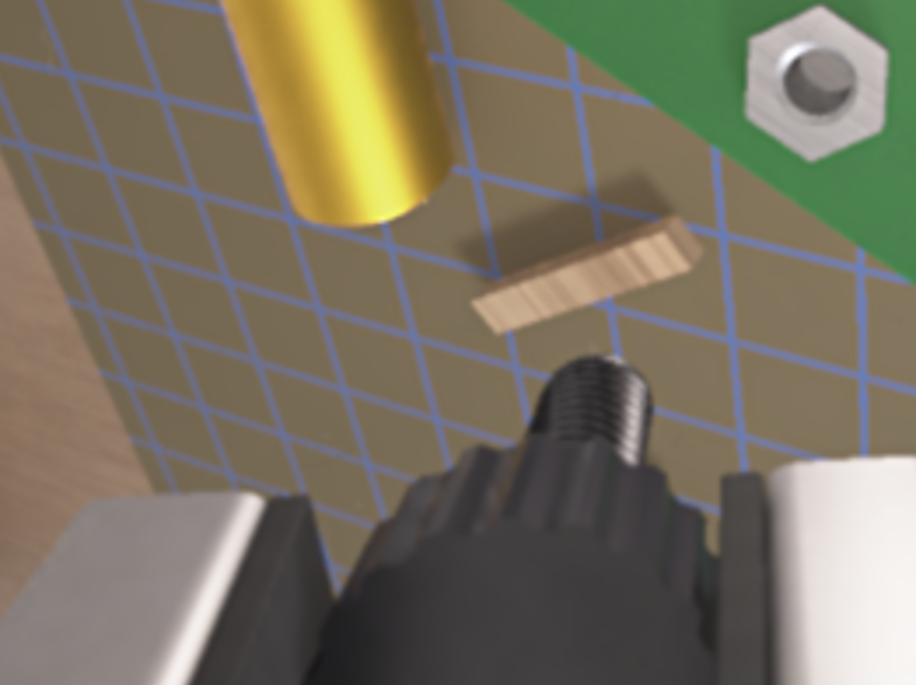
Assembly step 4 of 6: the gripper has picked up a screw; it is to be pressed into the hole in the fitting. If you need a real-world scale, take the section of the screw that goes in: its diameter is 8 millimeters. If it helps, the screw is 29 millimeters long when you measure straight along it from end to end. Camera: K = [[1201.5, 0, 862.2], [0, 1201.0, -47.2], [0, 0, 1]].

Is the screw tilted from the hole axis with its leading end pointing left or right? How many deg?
12 degrees left
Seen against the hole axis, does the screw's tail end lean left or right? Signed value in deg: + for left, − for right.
-12
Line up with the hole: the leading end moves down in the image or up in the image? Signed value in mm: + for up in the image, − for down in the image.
+5.0
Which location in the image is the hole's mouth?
(815, 84)
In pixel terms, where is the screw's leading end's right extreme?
(652, 402)
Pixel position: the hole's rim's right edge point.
(850, 85)
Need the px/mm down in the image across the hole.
7.5
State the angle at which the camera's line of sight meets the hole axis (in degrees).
16
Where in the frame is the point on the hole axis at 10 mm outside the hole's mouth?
(803, 103)
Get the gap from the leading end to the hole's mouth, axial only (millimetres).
75.5
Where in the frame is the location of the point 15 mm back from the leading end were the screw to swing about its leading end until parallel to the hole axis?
(509, 534)
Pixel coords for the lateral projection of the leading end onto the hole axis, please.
(646, 339)
